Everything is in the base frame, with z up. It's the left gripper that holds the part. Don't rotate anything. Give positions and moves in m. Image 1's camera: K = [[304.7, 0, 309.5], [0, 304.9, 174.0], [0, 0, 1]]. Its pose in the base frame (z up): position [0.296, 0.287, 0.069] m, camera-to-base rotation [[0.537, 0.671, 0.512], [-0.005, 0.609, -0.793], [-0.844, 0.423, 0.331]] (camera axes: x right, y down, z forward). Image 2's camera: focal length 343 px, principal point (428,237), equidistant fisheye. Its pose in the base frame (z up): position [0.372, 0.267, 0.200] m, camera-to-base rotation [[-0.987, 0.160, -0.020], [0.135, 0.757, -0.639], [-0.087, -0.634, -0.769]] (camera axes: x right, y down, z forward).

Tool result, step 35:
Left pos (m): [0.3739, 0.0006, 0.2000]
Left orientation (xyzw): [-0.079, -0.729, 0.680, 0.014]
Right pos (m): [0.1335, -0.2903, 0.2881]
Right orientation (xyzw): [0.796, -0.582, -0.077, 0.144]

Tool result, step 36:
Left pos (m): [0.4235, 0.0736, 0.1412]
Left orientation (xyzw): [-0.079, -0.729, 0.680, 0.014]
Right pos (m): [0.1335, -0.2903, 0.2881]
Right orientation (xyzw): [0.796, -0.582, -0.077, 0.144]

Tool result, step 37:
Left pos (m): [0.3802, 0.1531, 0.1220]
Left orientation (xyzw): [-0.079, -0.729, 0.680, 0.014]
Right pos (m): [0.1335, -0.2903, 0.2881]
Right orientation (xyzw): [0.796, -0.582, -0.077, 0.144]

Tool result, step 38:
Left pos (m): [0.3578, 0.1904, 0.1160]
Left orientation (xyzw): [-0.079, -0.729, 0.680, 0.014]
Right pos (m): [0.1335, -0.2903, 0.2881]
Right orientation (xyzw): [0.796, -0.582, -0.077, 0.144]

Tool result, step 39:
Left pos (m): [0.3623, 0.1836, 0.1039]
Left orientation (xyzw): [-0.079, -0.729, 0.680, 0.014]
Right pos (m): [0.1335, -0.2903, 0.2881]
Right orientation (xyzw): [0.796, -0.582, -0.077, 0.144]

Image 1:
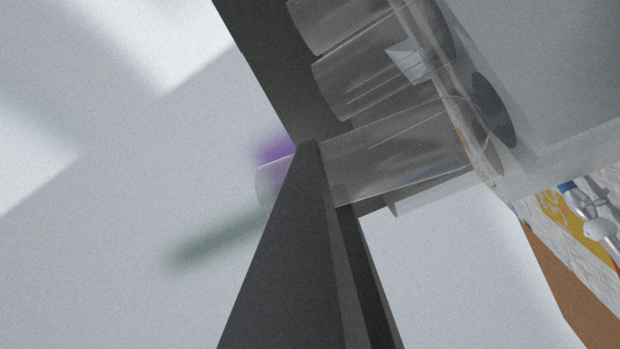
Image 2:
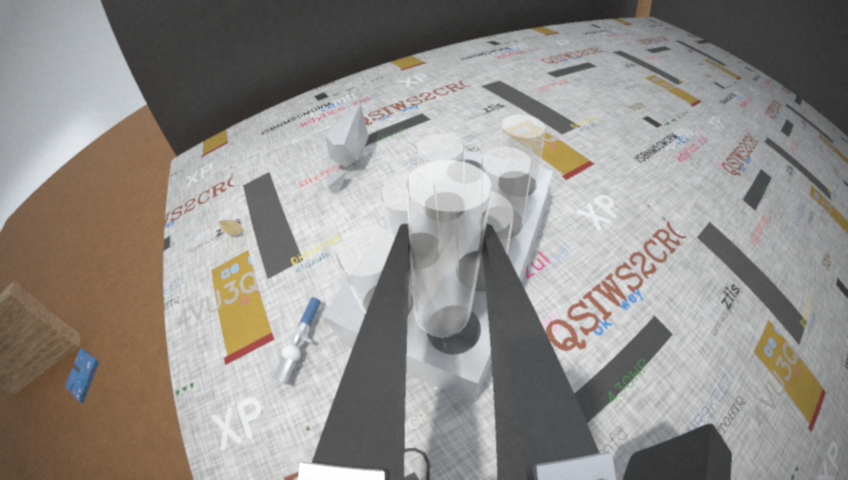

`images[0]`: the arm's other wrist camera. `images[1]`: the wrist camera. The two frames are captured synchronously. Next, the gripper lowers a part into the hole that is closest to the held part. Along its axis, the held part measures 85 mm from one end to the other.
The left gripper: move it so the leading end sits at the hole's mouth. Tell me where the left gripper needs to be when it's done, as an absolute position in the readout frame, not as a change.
[0.3568, 0.1874, 0.1021]
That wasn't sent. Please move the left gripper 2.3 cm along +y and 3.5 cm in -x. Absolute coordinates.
[0.3273, 0.2066, 0.1039]
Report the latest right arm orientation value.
[0.796, -0.582, -0.077, 0.144]
